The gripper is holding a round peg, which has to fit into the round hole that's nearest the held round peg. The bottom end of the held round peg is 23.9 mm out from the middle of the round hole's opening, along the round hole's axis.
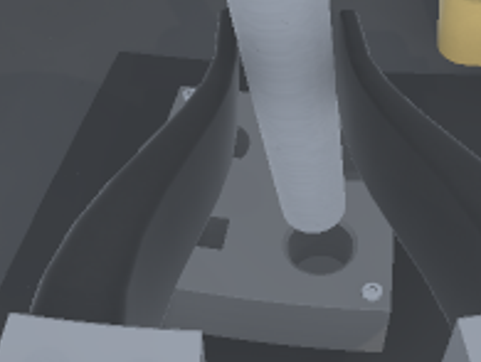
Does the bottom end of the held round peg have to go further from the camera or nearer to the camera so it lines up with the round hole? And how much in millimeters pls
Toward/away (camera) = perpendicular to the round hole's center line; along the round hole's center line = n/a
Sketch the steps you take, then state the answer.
Tip at (314,207), round hole at (320,243)
Gap along the axis ≈ 23.9 mm
Pushed straight in, it lands at (314,252)
Its miss has a component of 8.6 px nearer to the camera
Scale that way ≈ 2.76 px/mm
Offset = 8.6 / 2.76 = 3.1 mm
Answer: Further, 3.1 mm
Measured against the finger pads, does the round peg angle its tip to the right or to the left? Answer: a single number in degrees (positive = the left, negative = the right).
-8
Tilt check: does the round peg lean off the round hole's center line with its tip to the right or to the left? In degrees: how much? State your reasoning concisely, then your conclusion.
Tip at (314,207)
50 mm back along its center line: (296,106)
If it were straight, that would be at (311,73)
The difference has a component of 15.3 px to the left
At about 4.79 px/mm, that's 15.3 / 4.79 = 3.2 mm
Its top leans asin(3.2 / 50) = 4° that way, so its tip points to the right
Answer: Right, 4°
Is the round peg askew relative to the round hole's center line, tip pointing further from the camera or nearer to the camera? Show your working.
If it were straight, the round peg would be seen about 35° from end-on
It's seen about 25° from end-on
Its top leans 35 - 25 = 10° nearer to the camera, so its tip points further from the camera
Answer: Further
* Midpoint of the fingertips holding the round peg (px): (286,43)
